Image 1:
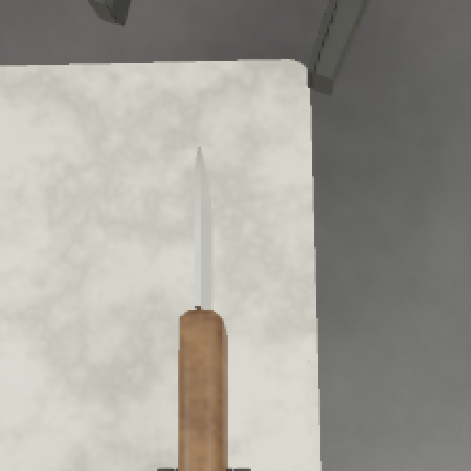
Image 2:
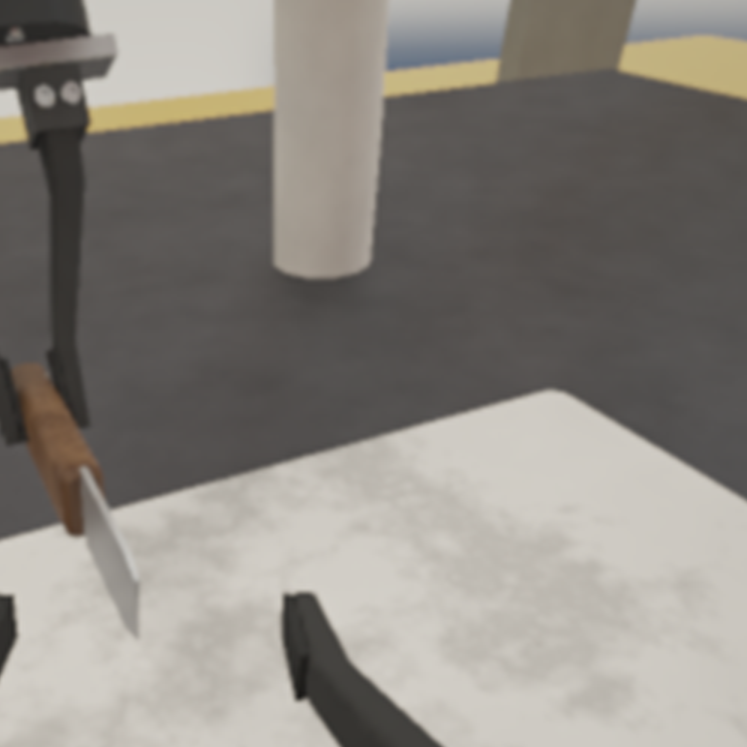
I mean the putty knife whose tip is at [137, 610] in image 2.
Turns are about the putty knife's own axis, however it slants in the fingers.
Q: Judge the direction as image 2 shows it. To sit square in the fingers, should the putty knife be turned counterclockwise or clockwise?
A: Counterclockwise

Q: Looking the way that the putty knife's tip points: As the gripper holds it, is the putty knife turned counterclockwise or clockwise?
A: Counterclockwise
